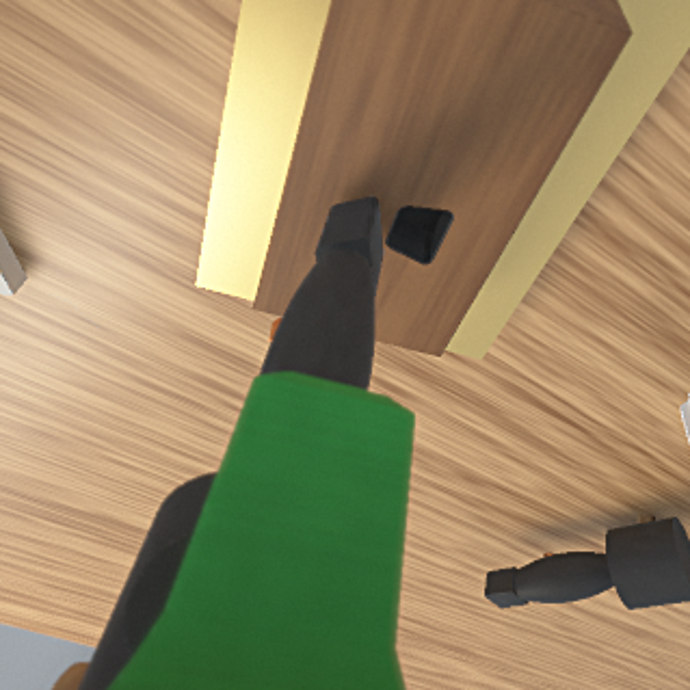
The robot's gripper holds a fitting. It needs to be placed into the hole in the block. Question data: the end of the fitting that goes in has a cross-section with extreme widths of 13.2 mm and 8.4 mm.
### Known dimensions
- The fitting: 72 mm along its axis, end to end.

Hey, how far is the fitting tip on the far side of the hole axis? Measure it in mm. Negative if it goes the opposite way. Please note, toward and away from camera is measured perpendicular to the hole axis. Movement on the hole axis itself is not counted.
-0.3
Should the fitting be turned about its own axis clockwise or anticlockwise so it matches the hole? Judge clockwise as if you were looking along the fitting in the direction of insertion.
Clockwise
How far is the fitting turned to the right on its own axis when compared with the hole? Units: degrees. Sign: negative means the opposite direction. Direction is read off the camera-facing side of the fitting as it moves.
-21
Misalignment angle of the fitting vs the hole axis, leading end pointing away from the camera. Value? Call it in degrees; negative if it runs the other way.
7
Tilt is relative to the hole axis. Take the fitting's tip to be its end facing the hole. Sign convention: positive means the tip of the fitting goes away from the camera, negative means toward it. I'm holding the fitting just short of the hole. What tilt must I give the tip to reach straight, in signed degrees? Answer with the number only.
-7
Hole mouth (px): (417, 233)
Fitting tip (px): (357, 226)
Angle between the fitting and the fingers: 0 degrees
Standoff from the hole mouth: 1.4 mm
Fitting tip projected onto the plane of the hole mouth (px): (359, 220)
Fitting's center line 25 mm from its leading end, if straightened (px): (321, 358)
